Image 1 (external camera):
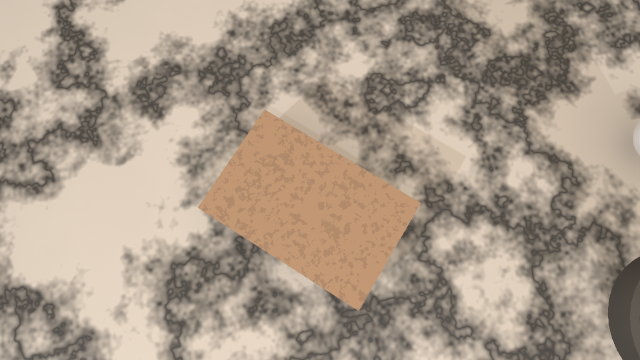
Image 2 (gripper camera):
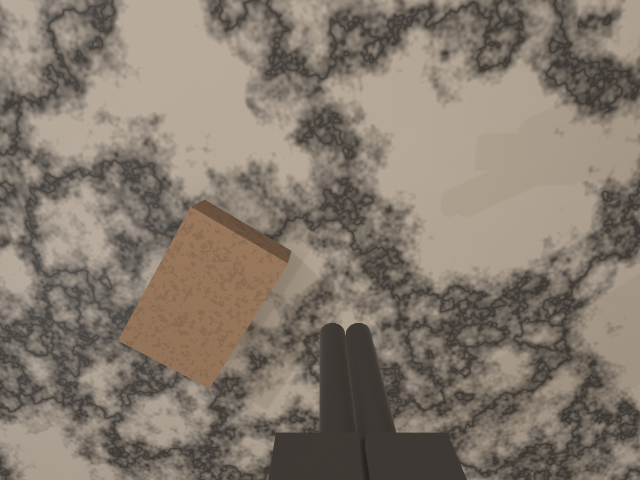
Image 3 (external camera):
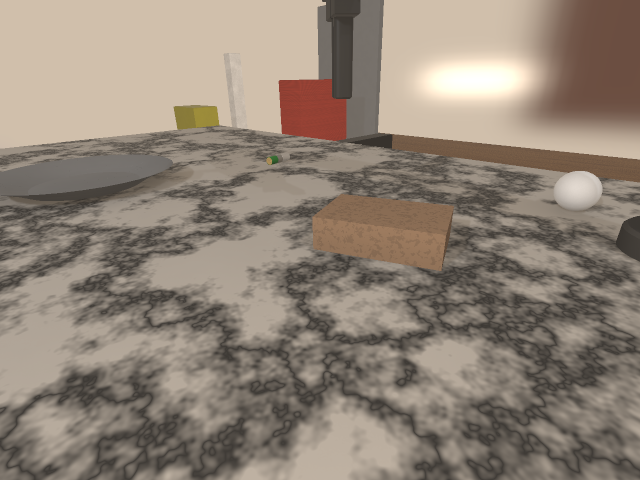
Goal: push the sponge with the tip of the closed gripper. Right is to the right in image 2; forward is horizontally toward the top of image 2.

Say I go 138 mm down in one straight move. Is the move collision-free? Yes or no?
No
